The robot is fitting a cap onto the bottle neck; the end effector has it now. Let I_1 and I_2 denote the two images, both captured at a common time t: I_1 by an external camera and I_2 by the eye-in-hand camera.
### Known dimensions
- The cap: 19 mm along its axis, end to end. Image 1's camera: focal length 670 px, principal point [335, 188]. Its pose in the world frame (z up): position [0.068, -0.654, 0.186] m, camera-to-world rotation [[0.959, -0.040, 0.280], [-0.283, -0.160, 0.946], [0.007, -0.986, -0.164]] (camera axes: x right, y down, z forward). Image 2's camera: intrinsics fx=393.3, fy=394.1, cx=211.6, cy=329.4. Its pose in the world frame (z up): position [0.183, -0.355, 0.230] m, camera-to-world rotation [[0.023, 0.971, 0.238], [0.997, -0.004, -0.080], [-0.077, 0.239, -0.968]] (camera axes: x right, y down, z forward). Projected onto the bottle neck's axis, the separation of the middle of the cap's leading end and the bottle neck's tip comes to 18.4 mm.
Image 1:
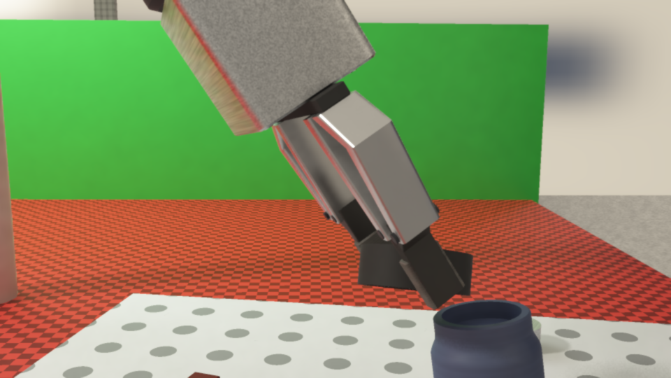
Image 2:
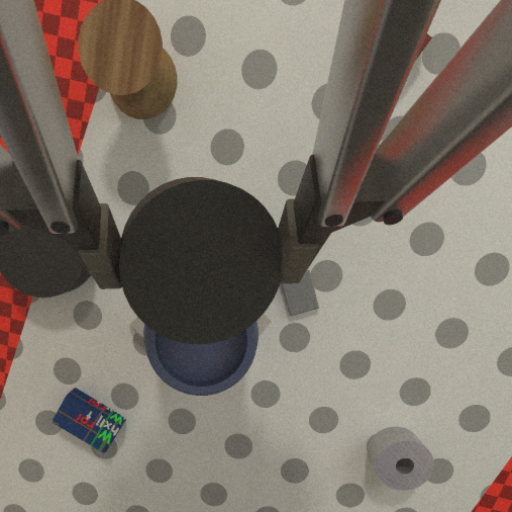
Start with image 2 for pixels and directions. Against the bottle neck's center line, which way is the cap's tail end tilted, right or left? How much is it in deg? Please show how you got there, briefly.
Leading end at [195, 255]
10 mm back along its center line: [200, 262]
If it were straight, that would be at [195, 253]
The difference has a component of 5.1 px right
At about 2.97 px/mm, that's 5.1 / 2.97 = 1.7 mm
Its tail end leans asin(1.7 / 10) = 10° that way, so its leading end points left
=> right, 10°
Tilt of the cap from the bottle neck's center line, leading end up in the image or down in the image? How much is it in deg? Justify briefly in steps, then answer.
Leading end at [195, 255]
10 mm back along its center line: [200, 262]
If it were straight, that would be at [195, 253]
The difference has a component of 8.4 px down in the image
At about 3.02 px/mm, that's 8.4 / 3.02 = 2.8 mm
Its tail end leans asin(2.8 / 10) = 16° that way, so its leading end points up in the image
=> up, 16°
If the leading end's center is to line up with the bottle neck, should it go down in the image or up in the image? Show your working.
Leading end at [195, 255], bottle neck at [201, 341]
Gap along the axis ≈ 18.4 mm
Pushed straight on, it lands at [195, 258]
Its miss has a component of 83.5 px up in the image
Scale that way ≈ 2.43 px/mm
Offset = 83.5 / 2.43 = 34.4 mm
=> down
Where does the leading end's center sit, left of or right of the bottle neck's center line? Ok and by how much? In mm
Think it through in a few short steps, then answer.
Leading end at [195, 255], bottle neck at [201, 341]
Gap along the axis ≈ 18.4 mm
Pushed straight on, it lands at [195, 258]
Its miss has a component of 5.1 px left
Scale that way ≈ 2.42 px/mm
Offset = 5.1 / 2.42 = 2.1 mm
=> left, 2.1 mm
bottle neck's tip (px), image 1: [481, 312]
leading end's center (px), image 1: [413, 289]
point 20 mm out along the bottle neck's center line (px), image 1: [476, 272]
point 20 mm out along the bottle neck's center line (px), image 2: [201, 350]
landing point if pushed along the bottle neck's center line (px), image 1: [417, 327]
